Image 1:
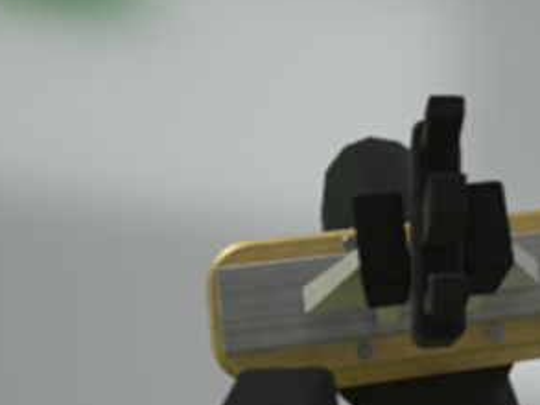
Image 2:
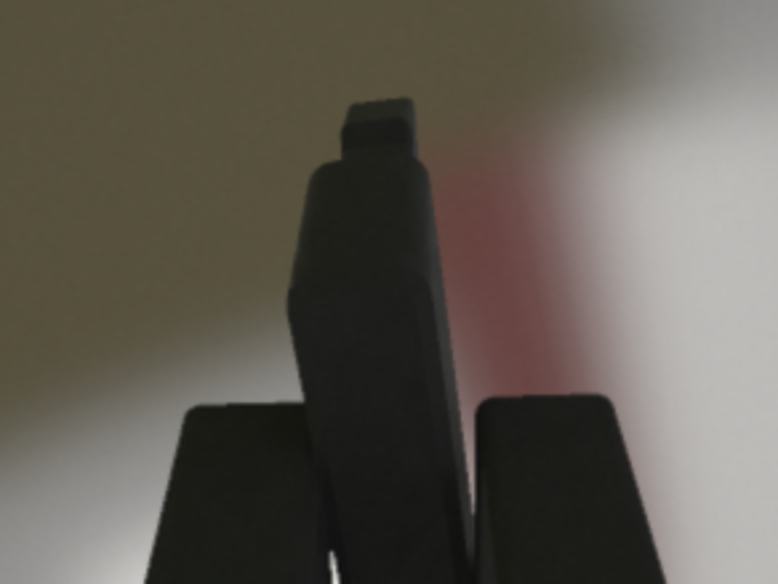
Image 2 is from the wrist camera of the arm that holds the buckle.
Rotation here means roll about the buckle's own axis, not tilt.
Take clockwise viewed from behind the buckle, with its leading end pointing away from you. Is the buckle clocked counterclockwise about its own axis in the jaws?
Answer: Yes
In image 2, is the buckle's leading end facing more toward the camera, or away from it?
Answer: Away
